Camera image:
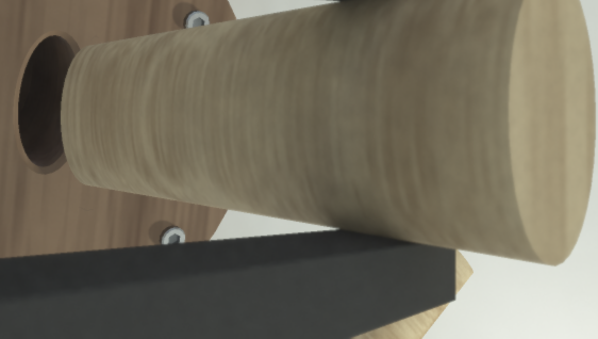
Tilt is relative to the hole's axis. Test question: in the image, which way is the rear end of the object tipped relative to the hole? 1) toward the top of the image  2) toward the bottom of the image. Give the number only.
1
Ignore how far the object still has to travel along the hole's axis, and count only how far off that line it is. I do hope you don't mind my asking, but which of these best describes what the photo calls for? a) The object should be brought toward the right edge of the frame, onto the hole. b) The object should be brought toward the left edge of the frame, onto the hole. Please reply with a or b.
b
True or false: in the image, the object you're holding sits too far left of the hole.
False
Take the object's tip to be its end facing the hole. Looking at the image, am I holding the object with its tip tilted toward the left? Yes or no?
Yes
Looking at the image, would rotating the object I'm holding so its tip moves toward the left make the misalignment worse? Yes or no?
Yes
